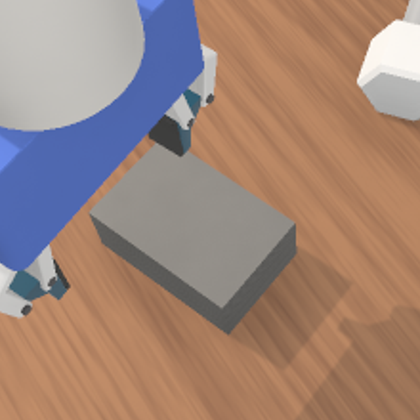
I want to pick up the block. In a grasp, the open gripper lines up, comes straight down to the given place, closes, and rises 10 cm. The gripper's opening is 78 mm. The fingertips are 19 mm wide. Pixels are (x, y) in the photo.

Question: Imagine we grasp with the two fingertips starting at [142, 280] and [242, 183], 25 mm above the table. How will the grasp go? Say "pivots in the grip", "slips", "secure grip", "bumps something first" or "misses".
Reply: secure grip
